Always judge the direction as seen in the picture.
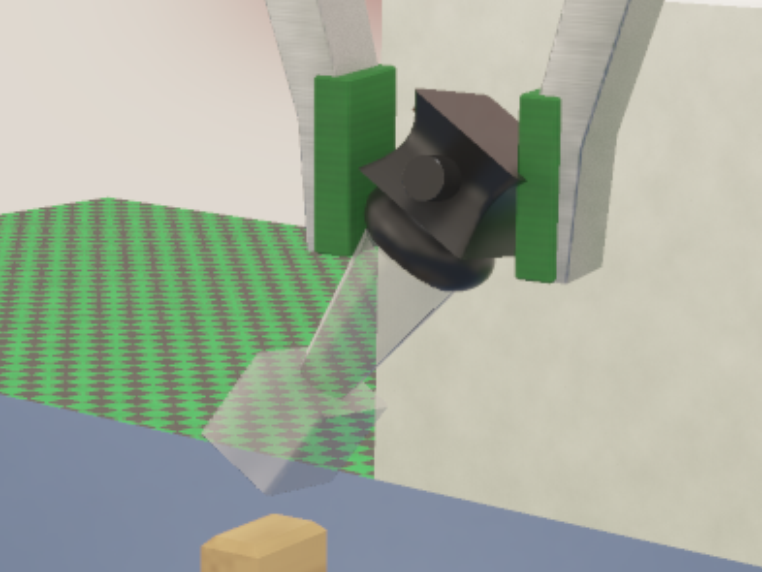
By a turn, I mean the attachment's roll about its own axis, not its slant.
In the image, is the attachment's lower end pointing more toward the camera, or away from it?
away
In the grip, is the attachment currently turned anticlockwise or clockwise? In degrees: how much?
4 degrees anticlockwise
